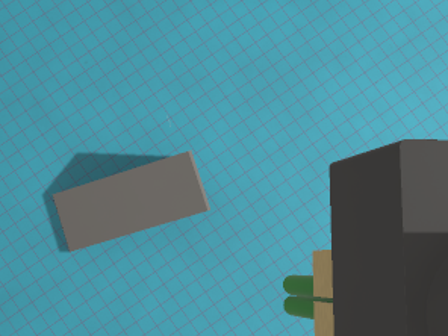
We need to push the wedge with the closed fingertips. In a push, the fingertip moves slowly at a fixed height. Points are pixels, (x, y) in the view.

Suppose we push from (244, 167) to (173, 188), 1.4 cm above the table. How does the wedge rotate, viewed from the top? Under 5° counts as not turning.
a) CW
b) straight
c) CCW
b
